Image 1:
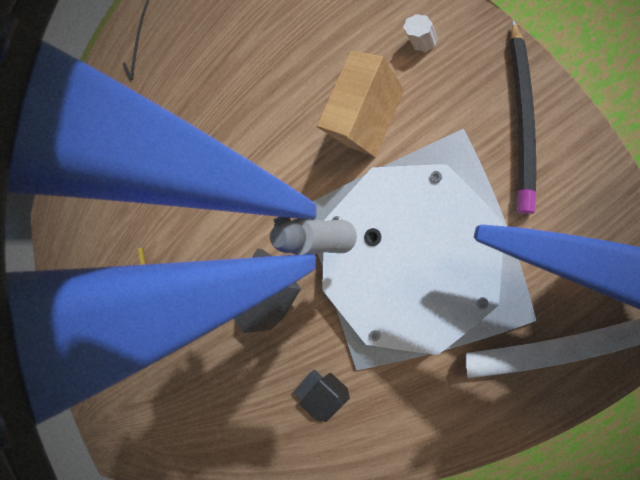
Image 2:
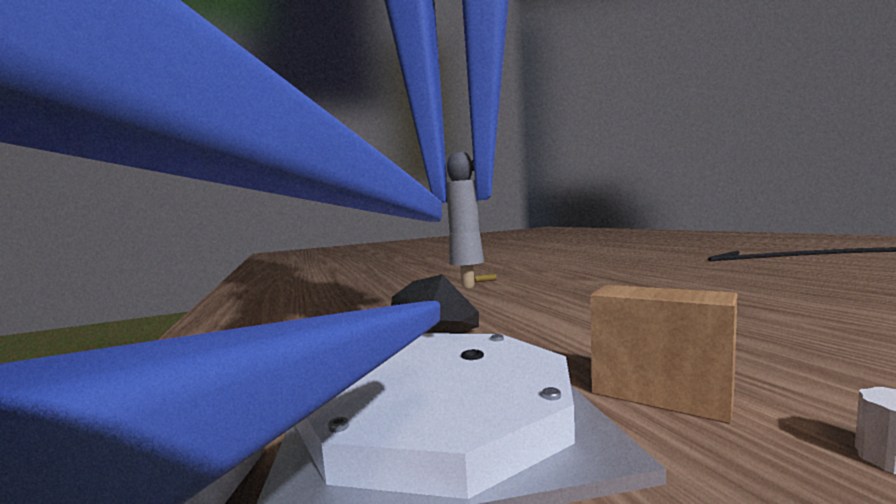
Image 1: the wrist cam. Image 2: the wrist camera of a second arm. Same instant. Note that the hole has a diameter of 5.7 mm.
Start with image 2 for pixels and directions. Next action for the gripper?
It's lined up and straight, so guide it straight in.

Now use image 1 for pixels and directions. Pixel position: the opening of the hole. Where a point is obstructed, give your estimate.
[372, 237]

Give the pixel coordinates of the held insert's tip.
[350, 236]

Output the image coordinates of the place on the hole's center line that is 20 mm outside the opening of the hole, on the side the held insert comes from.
[357, 236]

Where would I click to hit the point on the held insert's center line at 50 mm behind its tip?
[282, 237]

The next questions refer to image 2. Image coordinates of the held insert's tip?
[468, 287]

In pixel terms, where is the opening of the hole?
[472, 352]

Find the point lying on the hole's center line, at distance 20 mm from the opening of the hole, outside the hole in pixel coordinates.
[469, 305]

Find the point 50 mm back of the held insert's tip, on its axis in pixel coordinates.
[459, 159]

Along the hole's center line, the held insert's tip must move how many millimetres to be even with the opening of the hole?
28 mm

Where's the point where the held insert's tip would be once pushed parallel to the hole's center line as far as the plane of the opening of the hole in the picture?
[472, 352]

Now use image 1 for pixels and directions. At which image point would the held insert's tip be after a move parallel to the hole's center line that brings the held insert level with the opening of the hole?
[372, 237]
